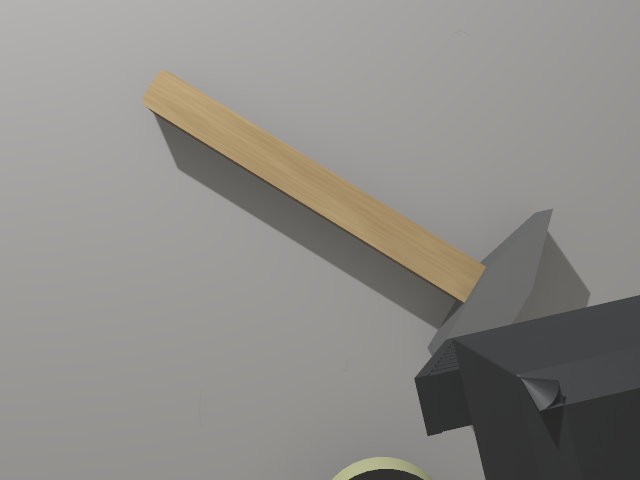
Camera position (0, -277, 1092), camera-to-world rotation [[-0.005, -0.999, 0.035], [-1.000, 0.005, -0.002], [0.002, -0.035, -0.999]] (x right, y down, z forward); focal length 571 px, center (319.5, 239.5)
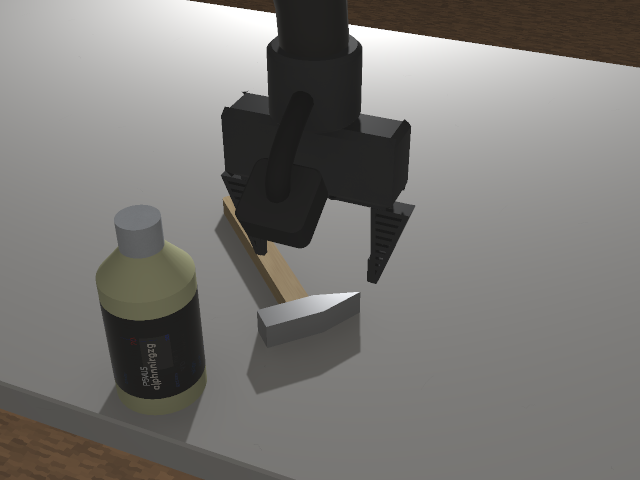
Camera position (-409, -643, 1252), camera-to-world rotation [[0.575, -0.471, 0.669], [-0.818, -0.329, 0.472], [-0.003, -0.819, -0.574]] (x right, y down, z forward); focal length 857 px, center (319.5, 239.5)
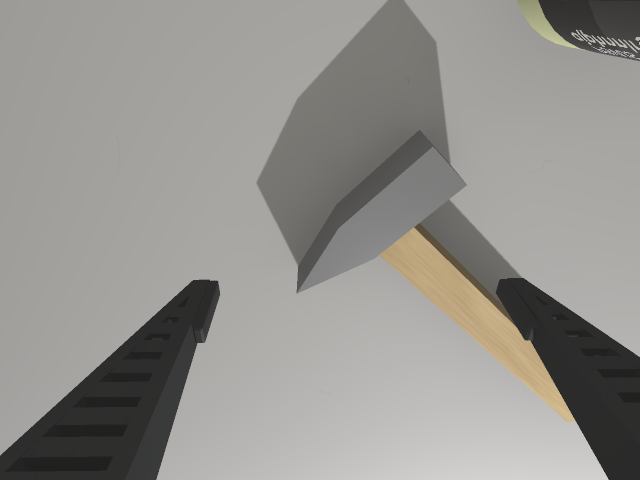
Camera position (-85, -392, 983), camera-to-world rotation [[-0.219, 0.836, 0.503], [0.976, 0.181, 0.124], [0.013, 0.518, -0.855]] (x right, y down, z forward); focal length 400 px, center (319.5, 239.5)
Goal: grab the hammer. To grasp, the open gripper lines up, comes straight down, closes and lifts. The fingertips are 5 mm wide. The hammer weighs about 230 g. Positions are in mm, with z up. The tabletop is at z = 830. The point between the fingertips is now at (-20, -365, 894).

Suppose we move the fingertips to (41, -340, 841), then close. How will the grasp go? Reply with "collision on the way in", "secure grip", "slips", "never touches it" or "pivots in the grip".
collision on the way in

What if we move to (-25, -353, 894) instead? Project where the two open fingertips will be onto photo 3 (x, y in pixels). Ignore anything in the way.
(265, 280) and (544, 279)

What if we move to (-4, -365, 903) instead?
(210, 351) and (486, 349)
